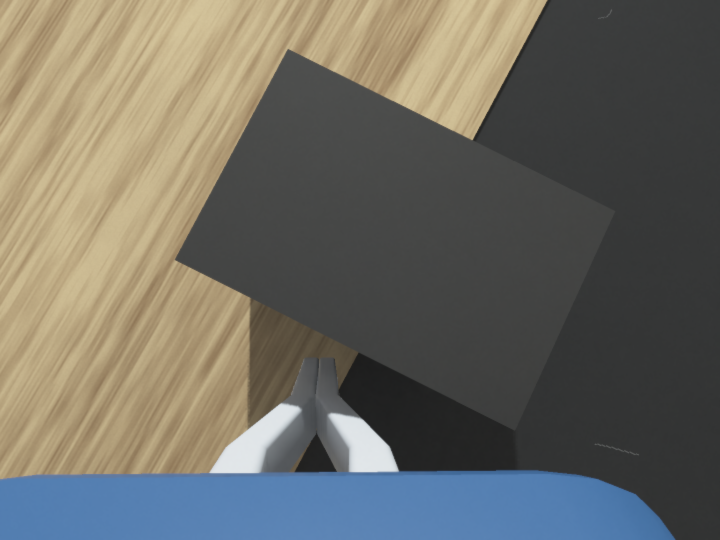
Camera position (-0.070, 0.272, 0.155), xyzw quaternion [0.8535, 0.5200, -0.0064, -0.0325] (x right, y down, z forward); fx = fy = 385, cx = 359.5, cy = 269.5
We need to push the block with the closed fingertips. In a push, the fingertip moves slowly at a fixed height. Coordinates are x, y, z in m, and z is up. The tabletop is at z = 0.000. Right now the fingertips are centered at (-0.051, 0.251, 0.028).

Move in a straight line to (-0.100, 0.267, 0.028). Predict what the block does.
It slides, and turns clockwise by about 30° (seen from above).

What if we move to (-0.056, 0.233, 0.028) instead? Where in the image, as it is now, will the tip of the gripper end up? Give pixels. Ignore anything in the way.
(264, 390)
